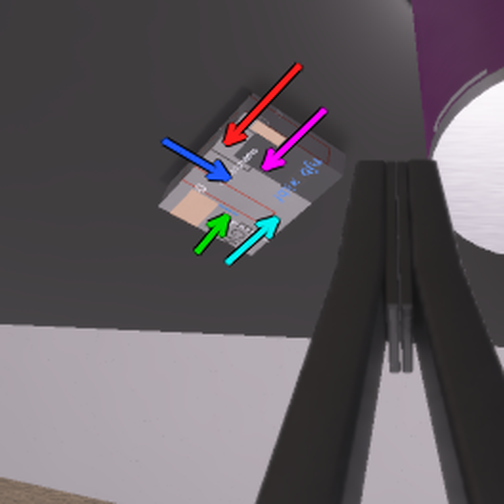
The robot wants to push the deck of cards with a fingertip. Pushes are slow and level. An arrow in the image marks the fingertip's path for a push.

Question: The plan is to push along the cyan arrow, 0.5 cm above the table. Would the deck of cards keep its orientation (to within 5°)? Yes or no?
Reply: No
